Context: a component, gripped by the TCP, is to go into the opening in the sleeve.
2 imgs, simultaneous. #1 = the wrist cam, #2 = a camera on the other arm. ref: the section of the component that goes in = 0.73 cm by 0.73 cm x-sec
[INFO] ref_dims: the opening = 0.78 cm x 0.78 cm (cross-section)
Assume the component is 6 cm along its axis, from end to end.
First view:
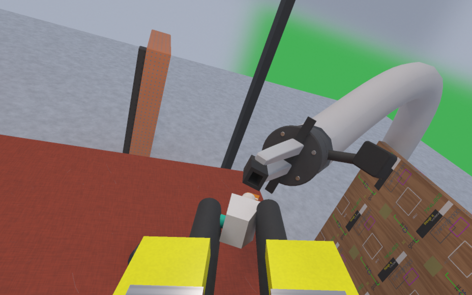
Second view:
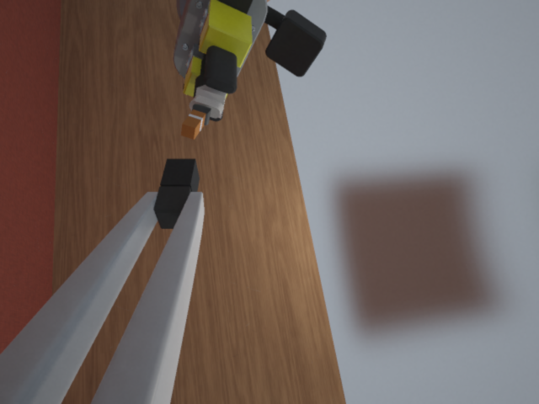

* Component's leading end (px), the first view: (251, 199)
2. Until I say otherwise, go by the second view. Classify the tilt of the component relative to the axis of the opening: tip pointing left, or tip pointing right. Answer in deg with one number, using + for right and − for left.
-12
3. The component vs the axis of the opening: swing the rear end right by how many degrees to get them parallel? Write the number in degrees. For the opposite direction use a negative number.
-12
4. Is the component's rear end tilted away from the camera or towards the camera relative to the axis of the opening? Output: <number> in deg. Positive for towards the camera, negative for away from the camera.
-9
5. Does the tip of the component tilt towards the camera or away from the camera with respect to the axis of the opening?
Towards
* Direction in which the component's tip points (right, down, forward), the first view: [0.17, -0.01, 0.99]
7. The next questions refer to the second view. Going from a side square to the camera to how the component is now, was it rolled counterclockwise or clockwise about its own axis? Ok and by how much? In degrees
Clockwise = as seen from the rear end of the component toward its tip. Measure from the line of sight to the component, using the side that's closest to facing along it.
Clockwise, 24°
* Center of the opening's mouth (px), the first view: (255, 179)
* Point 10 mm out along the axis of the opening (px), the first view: (255, 184)
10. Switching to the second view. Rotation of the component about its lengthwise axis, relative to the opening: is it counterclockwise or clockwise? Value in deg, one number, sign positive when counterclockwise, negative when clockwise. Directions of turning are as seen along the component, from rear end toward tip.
14
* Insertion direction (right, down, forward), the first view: [0.06, -0.25, 0.97]
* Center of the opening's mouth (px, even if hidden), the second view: (183, 168)
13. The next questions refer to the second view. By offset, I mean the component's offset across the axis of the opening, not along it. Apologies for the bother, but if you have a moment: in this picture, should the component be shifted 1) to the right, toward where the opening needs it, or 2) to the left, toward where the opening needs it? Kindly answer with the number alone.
1
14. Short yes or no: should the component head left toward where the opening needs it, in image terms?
No
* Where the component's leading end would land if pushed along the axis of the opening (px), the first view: (252, 181)
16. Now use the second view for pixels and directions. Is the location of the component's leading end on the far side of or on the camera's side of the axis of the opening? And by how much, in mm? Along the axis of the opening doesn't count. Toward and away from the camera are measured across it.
Far side, 2 mm
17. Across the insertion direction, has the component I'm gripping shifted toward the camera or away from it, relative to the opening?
It has shifted away from the camera.
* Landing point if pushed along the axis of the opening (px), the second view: (179, 170)
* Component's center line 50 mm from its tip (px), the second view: (214, 96)
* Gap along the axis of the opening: 29 mm
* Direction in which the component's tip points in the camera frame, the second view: [-0.16, 0.60, -0.79]
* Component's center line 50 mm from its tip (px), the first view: (238, 223)
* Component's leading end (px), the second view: (188, 131)
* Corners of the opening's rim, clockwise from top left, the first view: (253, 171), (263, 177), (257, 186), (247, 181)
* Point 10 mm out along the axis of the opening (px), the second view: (186, 154)
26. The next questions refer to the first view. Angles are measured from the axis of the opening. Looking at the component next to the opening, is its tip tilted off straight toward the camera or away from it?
Its tip is tilted off away from the camera.
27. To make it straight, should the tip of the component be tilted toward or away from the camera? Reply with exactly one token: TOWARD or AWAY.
TOWARD
